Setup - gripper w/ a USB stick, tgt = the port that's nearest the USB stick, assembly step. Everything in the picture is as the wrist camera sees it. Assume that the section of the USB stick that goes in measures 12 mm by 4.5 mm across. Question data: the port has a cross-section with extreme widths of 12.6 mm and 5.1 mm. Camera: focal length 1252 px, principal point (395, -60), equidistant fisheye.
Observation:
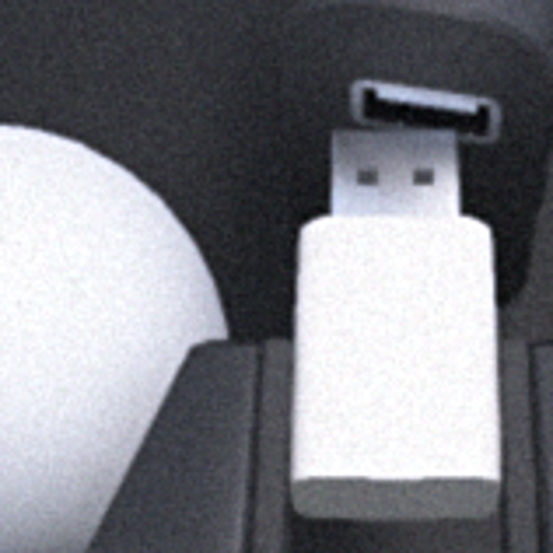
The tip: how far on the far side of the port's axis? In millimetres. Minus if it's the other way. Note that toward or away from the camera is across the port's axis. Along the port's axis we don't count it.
4
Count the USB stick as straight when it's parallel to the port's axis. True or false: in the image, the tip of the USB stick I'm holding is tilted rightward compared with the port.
False
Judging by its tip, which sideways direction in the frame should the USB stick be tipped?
Right
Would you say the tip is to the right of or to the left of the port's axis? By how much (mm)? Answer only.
2 mm left
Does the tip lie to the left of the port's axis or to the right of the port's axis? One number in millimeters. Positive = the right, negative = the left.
-2
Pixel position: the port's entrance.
(425, 112)
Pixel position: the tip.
(395, 143)
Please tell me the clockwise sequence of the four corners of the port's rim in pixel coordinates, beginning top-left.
(361, 86), (491, 105), (488, 138), (362, 118)
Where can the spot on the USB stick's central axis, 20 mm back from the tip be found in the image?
(395, 320)
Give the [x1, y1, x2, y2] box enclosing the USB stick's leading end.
[333, 129, 457, 156]
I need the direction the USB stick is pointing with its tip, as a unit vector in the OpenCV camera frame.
[0.00, -0.69, 0.72]
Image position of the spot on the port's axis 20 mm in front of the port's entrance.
(384, 287)
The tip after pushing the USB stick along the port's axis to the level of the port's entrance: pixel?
(397, 133)
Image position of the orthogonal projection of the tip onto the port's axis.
(423, 122)
